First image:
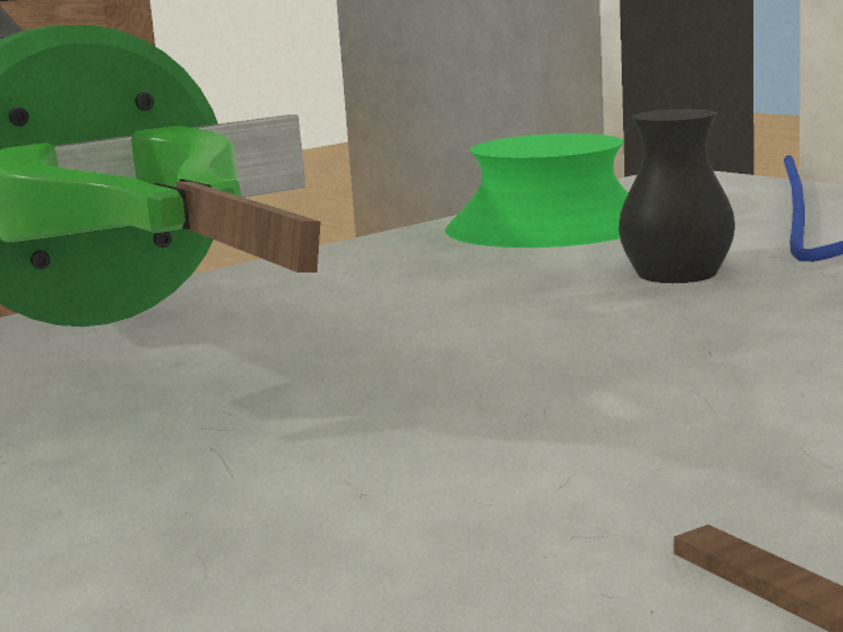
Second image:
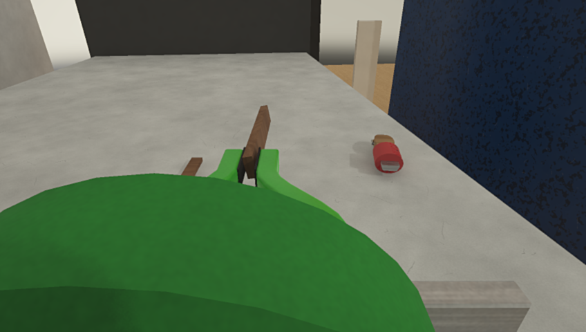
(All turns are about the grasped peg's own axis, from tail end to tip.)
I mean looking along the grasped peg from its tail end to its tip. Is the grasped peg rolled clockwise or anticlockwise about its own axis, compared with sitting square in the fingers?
anticlockwise
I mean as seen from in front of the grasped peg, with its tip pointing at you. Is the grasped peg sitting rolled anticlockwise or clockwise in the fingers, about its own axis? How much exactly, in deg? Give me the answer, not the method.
clockwise, 10.0 deg
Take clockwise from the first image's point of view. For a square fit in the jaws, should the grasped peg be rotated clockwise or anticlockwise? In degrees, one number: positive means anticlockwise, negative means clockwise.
10.0
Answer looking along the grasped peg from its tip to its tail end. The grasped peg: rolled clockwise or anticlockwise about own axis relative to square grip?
clockwise
